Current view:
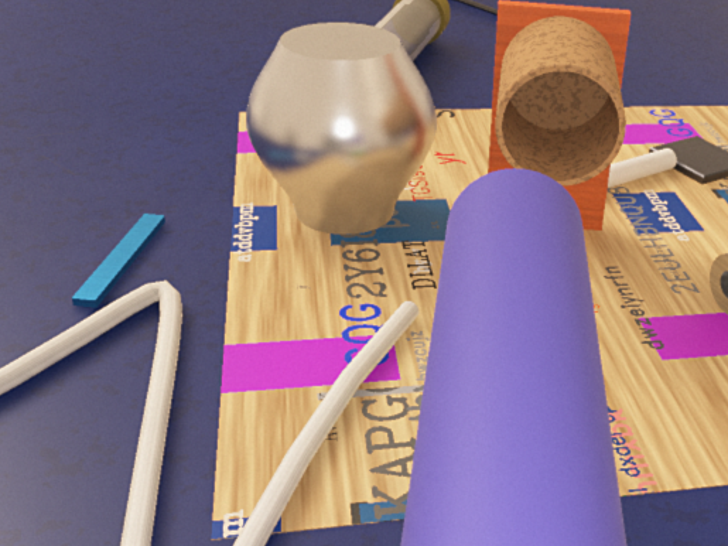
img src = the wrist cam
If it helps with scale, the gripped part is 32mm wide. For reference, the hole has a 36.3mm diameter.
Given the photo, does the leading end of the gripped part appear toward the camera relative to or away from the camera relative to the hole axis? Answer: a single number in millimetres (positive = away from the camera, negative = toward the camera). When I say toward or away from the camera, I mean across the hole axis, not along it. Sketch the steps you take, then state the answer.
Tip at x=514, y=231, hole at x=560, y=127
Gap along the axis ≈ 78.5 mm
Pushed straight in, it lands at x=521, y=108
Its miss has a component of 19.1 px toward the camera
Scale that way ≈ 3.06 px/mm
Offset = 19.1 / 3.06 = 6.2 mm
Answer: -6.2
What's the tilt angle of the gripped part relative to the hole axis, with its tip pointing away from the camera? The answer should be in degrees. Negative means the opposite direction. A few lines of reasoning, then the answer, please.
Tip at x=514, y=231
50 mm back along its center line: x=514, y=348
If it were straight, that would be at x=508, y=357
The difference has a component of 8.1 px toward the camera
At about 4.28 px/mm, that's 8.1 / 4.28 = 1.9 mm
Its back end leans asin(1.9 / 50) = 2° that way, so its tip points away from the camera
Answer: 2
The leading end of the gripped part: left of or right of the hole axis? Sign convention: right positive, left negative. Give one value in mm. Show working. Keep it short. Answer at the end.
Tip at x=514, y=231, hole at x=560, y=127
Gap along the axis ≈ 78.5 mm
Pushed straight in, it lands at x=521, y=108
Its miss has a component of 39.2 px left
Scale that way ≈ 3.25 px/mm
Offset = 39.2 / 3.25 = 12.1 mm
Answer: -12.1
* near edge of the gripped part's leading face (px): x=514, y=168
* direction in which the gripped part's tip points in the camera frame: [0.00, -0.48, 0.88]
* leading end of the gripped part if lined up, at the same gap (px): x=565, y=254
